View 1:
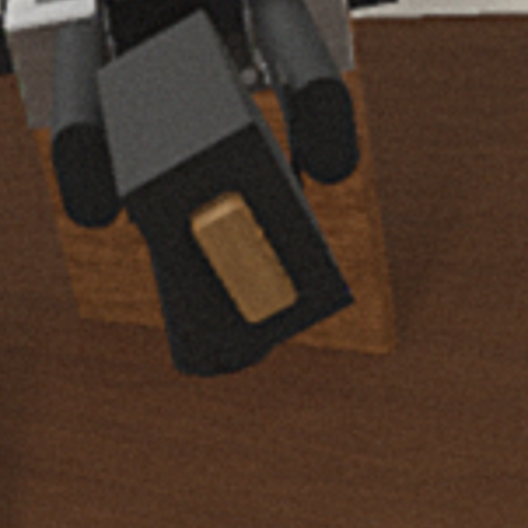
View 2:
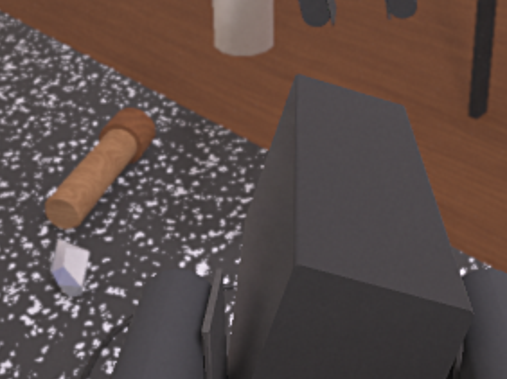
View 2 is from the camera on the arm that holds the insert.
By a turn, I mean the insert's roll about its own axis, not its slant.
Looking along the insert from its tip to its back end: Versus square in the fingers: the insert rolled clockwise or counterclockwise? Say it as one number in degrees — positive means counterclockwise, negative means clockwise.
18.9
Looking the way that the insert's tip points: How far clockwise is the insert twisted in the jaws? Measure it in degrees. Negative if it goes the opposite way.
18.9
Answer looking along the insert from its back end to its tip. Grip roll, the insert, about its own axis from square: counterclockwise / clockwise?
clockwise
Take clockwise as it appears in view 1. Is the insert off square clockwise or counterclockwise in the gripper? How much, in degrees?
counterclockwise, 18.9 degrees
